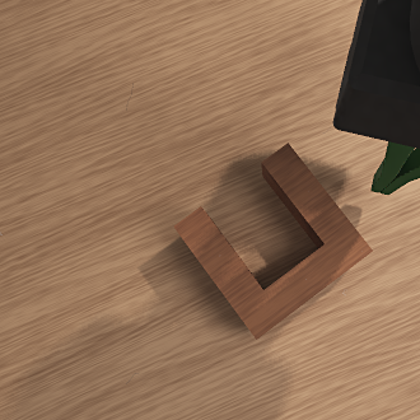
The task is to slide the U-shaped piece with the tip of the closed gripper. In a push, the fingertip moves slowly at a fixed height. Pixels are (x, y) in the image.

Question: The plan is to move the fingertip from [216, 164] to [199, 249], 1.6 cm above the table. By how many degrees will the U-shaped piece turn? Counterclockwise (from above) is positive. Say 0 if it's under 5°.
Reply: 21
